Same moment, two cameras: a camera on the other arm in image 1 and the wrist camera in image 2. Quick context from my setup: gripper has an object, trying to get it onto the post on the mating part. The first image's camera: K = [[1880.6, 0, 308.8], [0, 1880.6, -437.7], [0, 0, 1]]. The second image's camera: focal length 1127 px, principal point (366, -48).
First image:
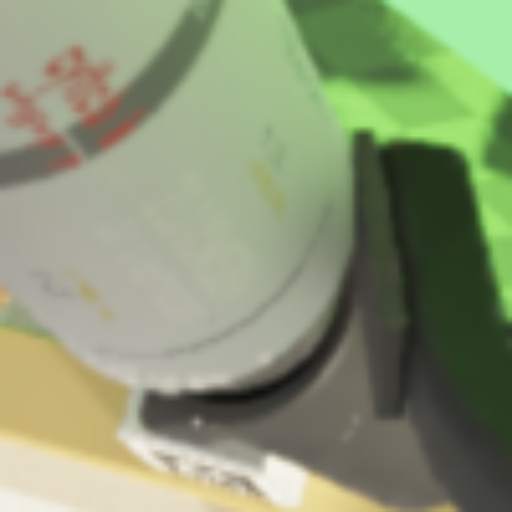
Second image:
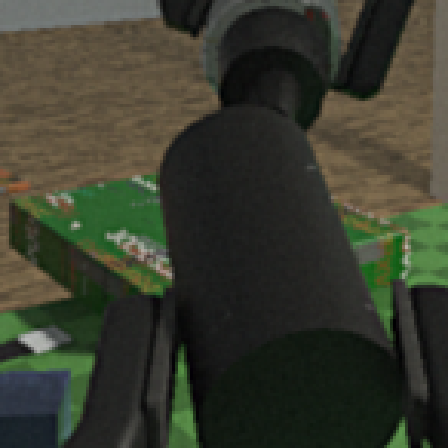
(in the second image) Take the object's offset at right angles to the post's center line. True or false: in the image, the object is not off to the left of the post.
False

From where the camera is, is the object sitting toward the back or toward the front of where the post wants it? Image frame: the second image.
back

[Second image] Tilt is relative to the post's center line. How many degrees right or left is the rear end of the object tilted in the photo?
10.7° right.

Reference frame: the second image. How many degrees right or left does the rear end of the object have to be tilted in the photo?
10.7° left.

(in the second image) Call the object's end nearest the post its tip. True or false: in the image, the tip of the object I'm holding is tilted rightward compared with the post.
False

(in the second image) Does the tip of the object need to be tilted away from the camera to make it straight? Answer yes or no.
yes

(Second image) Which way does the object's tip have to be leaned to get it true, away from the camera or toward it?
Away
